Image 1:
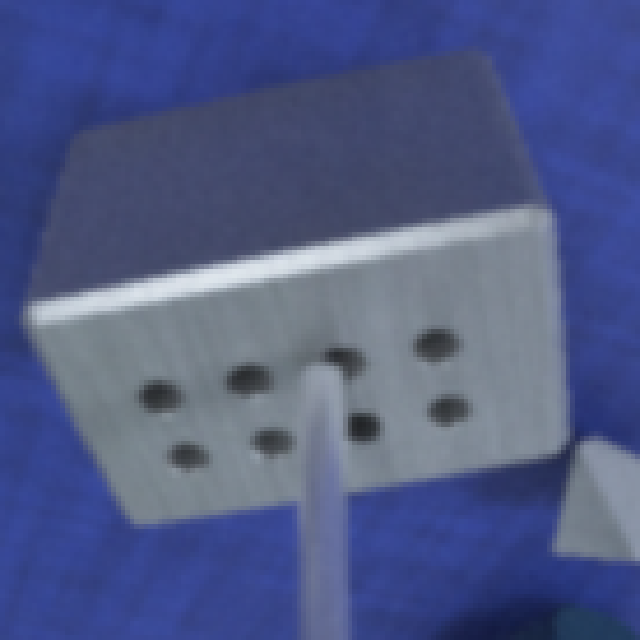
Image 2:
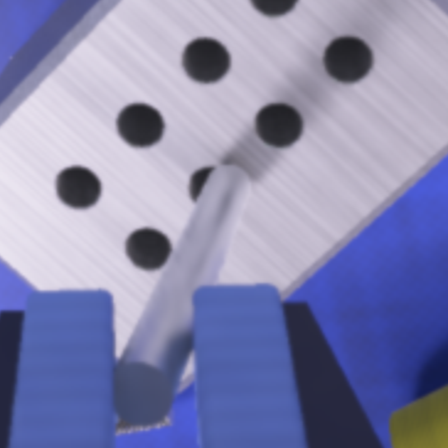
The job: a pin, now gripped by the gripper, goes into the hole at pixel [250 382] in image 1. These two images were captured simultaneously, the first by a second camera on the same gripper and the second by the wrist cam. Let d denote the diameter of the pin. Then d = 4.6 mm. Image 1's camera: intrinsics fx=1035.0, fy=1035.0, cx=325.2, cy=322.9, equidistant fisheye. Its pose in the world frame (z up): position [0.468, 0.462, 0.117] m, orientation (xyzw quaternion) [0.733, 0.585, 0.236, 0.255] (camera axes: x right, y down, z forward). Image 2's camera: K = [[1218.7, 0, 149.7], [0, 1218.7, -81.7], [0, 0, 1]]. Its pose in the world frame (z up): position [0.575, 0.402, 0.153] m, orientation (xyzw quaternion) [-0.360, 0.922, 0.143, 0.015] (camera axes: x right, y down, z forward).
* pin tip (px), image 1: [321, 377]
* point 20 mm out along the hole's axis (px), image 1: [249, 530]
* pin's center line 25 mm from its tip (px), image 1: [323, 596]
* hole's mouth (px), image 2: [278, 126]
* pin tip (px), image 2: [229, 186]
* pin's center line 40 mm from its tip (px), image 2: [153, 362]
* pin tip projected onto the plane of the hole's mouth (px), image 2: [230, 178]
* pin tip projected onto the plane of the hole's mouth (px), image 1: [320, 365]
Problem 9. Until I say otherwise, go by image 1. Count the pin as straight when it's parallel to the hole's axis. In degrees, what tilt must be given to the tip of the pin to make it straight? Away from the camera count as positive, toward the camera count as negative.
+9°
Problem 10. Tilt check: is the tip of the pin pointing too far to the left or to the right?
right
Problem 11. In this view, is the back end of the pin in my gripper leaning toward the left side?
Yes
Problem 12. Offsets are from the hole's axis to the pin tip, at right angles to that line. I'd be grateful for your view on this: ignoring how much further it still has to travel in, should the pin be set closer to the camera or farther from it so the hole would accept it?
farther
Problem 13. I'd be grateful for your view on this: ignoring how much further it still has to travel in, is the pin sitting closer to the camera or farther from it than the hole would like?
closer
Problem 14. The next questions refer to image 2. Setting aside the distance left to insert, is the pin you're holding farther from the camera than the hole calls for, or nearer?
Farther
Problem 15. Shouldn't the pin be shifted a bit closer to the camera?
Yes
